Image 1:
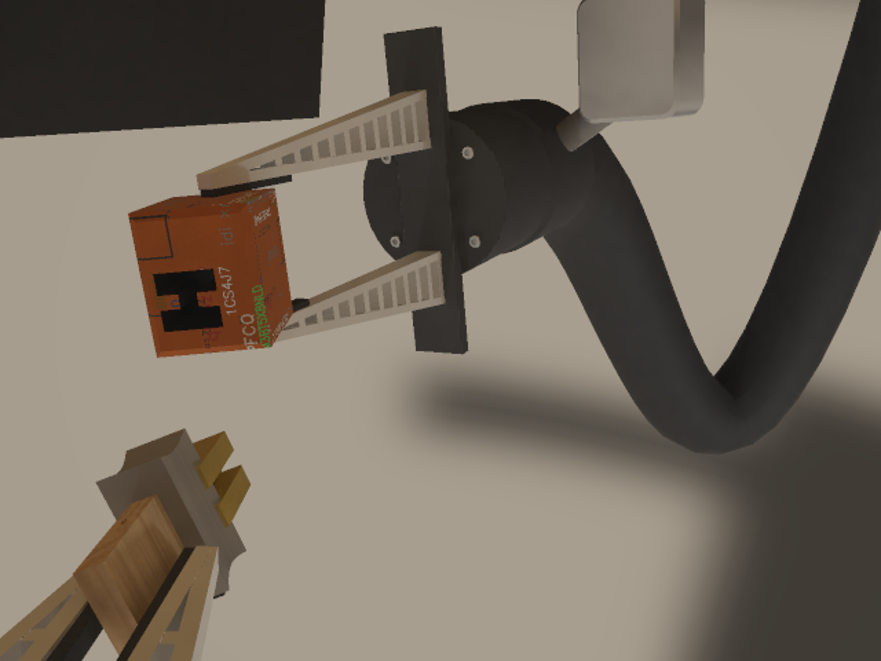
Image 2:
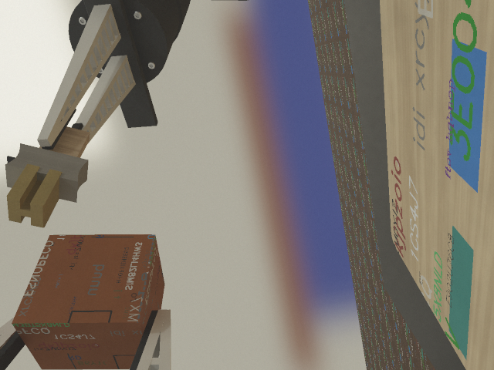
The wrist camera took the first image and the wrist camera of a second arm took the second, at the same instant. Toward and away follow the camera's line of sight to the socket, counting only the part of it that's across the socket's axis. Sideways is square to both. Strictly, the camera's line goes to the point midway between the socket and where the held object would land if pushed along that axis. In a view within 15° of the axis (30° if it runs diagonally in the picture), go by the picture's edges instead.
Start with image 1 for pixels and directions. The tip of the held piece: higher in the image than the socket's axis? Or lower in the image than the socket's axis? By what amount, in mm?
33 mm lower

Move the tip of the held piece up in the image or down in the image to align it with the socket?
up

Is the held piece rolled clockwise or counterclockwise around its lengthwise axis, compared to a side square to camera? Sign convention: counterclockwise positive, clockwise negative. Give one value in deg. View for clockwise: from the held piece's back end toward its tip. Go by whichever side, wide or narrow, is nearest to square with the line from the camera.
-34

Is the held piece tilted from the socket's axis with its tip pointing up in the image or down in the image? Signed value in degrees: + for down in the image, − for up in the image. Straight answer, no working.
3

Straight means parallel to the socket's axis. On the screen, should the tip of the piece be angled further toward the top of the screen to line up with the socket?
Yes

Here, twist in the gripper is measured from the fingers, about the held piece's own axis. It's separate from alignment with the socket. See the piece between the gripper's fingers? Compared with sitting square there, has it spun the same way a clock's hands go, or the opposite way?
It has spun the opposite way to a clock's hands, by 23°.

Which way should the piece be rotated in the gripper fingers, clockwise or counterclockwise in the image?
Clockwise

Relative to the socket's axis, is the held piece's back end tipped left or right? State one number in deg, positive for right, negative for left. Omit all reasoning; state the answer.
0

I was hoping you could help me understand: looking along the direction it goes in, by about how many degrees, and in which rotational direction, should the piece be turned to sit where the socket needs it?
16° clockwise

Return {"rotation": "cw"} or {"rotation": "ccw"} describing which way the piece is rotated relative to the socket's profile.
{"rotation": "ccw"}
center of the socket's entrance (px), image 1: [188, 300]
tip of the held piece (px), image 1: [210, 467]
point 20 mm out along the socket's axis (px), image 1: [160, 323]
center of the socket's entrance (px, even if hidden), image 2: [103, 262]
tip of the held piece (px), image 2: [25, 213]
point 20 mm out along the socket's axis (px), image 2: [114, 222]
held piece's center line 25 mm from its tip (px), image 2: [49, 172]
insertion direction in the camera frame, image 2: [0.01, 0.67, -0.75]
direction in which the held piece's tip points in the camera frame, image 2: [-0.03, 0.67, -0.74]
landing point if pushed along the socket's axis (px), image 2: [4, 254]
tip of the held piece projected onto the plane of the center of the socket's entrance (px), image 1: [232, 430]
